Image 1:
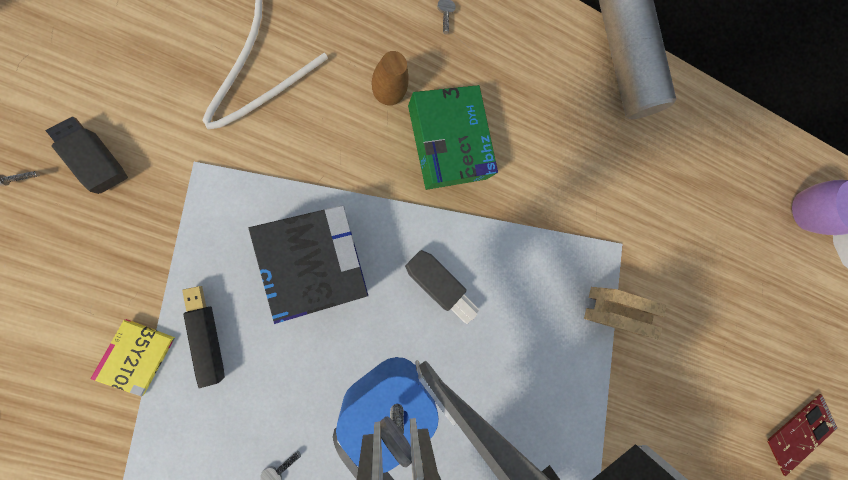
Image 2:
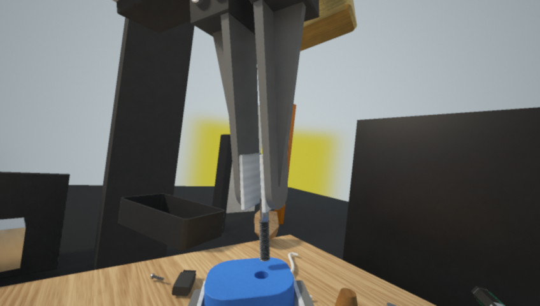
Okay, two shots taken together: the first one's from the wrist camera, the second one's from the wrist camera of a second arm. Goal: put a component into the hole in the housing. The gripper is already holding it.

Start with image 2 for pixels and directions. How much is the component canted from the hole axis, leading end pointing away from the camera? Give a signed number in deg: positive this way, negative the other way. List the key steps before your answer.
Leading end at (264, 259)
10 mm back along its center line: (264, 231)
If it were straight, that would be at (264, 232)
The difference has a component of 1.0 px away from the camera
At about 0.97 px/mm, that's 1.0 / 0.97 = 1.0 mm
Its rear end leans asin(1.0 / 10) = 6° that way, so its leading end points toward the camera
Answer: -6
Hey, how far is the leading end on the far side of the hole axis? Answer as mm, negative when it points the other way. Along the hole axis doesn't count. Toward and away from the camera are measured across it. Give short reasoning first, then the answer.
Image 2: leading end at (264, 259), hole at (261, 274)
Image 1: leading end at (396, 410), hole at (400, 418)
Let g be the gap along the axis, d the offset away from image 2's camera, and s the offset to the right in image 2
s ≈ 1.2 mm
In image 2 it looks 4.7 mm out along the axis: 0.88 g + 0.48 d = 4.7
In image 1 it looks -2.2 mm out along the axis: 0.48 g - 0.77 d - 0.41 s = -2.2
Solving: g = 3.1 mm, d = 4.1 mm
Answer: 4.1
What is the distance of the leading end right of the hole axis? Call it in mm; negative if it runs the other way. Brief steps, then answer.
Leading end at (264, 259), hole at (261, 274)
Gap along the axis ≈ 3.1 mm
Pushed straight in, it lands at (264, 268)
Its miss has a component of 3.3 px right
Scale that way ≈ 2.79 px/mm
Offset = 3.3 / 2.79 = 1.2 mm
Answer: 1.2
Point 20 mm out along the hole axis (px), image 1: (403, 461)
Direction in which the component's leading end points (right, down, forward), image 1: [-0.06, 0.07, 1.00]
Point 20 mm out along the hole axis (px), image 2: (260, 217)
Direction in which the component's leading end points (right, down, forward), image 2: [0.02, 0.99, -0.10]
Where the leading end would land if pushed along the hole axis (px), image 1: (396, 404)
